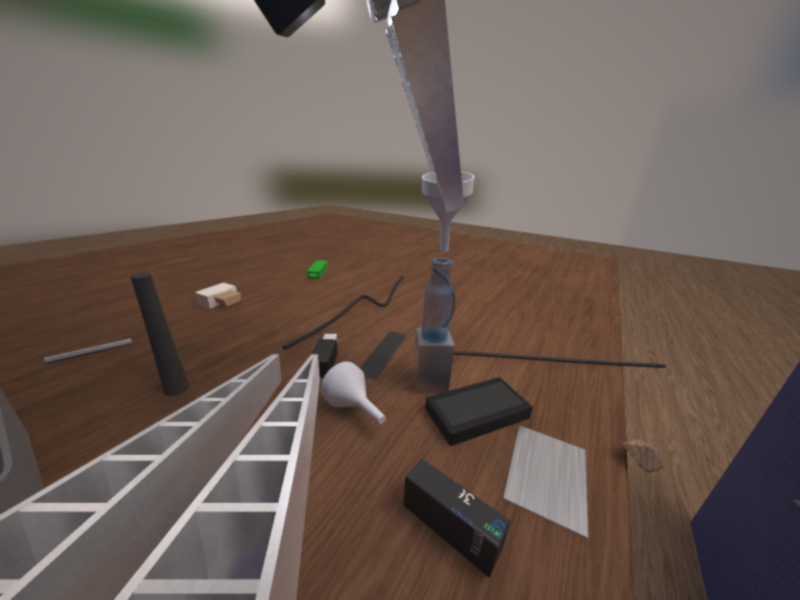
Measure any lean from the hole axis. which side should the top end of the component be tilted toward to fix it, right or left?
right

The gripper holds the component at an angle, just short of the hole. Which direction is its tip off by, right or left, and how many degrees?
Right, 2 degrees

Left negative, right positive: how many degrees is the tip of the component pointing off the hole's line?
2°

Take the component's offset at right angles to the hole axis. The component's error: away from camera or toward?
Away from the camera.

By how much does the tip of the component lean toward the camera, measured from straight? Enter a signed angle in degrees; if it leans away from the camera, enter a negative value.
-11°

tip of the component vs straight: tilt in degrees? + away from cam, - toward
+11°
